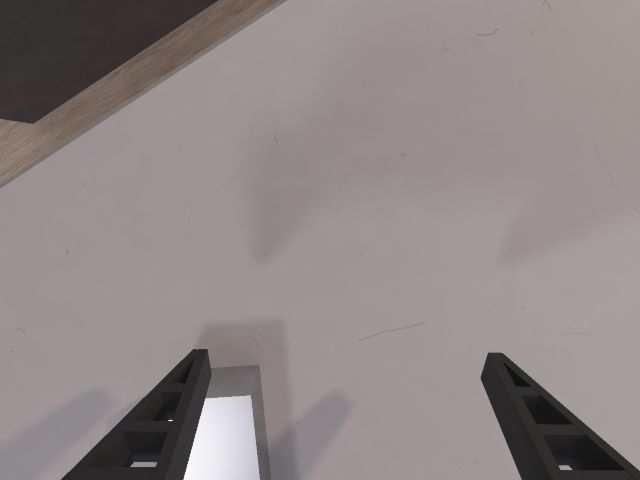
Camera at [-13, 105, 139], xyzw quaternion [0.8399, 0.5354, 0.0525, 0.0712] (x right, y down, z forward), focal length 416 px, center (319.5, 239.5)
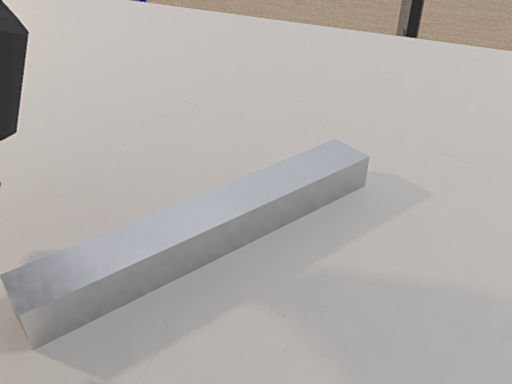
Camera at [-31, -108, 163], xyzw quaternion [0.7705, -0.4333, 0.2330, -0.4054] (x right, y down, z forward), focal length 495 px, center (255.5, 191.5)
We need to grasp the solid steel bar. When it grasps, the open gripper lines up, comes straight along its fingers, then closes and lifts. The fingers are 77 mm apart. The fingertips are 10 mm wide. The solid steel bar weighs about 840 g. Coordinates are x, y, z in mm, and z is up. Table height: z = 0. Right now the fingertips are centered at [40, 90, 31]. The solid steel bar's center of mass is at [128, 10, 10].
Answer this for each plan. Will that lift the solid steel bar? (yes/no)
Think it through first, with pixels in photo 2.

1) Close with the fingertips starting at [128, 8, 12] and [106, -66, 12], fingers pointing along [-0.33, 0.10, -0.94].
Open fingertips: [218, 220] and [338, 307]
Their height above the table: 12 mm
Way in: a finger hits the solid steel bar at [227, 198].
Answer: no
